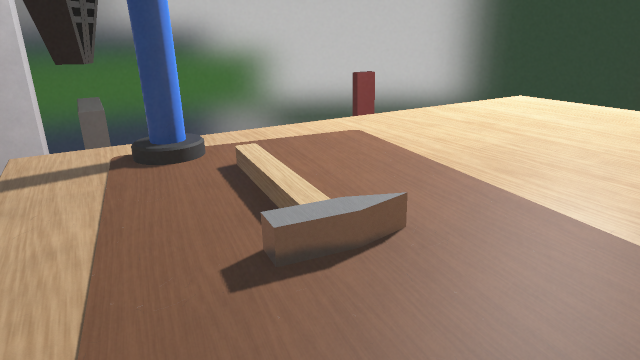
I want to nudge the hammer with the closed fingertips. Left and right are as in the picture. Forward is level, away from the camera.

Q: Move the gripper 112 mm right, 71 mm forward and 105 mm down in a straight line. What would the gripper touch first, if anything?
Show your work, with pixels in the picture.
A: Path of the gripper's tip: (74, 63) to (291, 193)
Height above the table: 135 mm to 30 mm
Nothing is in the way.
Answer: Nothing
